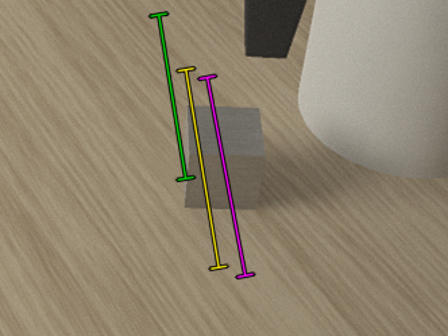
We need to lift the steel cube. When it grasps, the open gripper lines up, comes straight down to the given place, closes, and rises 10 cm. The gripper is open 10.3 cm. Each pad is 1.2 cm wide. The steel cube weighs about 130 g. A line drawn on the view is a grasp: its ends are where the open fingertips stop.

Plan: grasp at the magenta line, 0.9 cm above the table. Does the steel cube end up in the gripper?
Yes.
